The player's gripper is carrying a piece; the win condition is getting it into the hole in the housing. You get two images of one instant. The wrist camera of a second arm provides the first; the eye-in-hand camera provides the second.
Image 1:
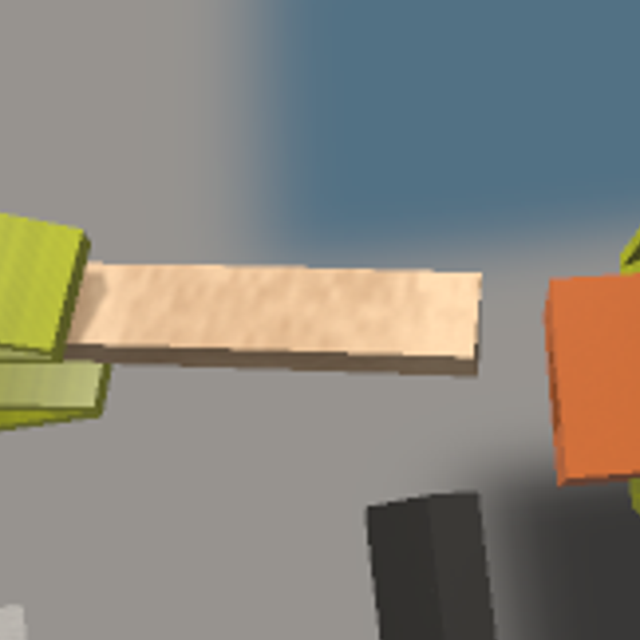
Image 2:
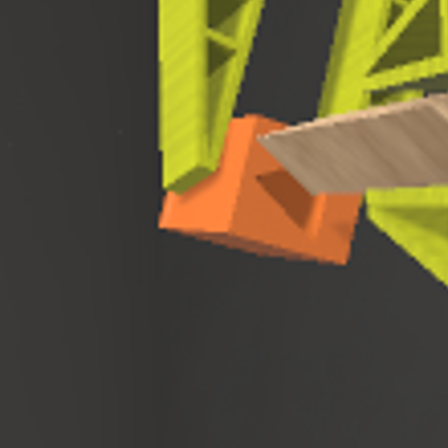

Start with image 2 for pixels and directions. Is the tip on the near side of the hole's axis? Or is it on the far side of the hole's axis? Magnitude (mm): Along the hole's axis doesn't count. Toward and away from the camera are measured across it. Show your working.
Image 2: tip at (299, 149), hole at (302, 191)
Image 1: tip at (477, 335), hole at (553, 389)
Let g be the gap along the axis, d the offset away from image 2's camera, and s the offset downward in image 2
s ≈ -6.3 mm
In image 2 it looks -0.4 mm out along the axis: 0.43 g + 0.9 d + 0.04 s = -0.4
In image 1 it looks 7.7 mm out along the axis: 1.0 g - 0.02 d + 0.05 s = 7.7
Solving: g = 7.9 mm, d = -4.0 mm
Answer: Near side, 4.0 mm
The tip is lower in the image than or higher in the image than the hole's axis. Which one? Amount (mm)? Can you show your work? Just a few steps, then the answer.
Tip at (299, 149), hole at (302, 191)
Gap along the axis ≈ 7.9 mm
Pushed straight in, it lands at (276, 151)
Its miss has a component of 41.1 px toward the top of the picture
Scale that way ≈ 6.48 px/mm
Offset = 41.1 / 6.48 = 6.3 mm
Answer: Higher, 6.3 mm
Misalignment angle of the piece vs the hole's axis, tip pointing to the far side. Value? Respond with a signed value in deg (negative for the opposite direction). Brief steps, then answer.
If it were straight, the piece would be seen about 26° from end-on
It's seen about 19° from end-on
Its rear end leans 26 - 19 = 7° to the near side, so its tip points to the far side
Answer: +7
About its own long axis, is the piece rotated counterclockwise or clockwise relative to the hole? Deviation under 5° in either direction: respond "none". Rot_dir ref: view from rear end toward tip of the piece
none
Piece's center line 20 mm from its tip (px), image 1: (294, 329)
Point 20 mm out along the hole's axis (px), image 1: (374, 403)
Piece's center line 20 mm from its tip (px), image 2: (347, 142)
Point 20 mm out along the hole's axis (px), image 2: (364, 191)
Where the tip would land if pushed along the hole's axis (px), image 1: (551, 330)
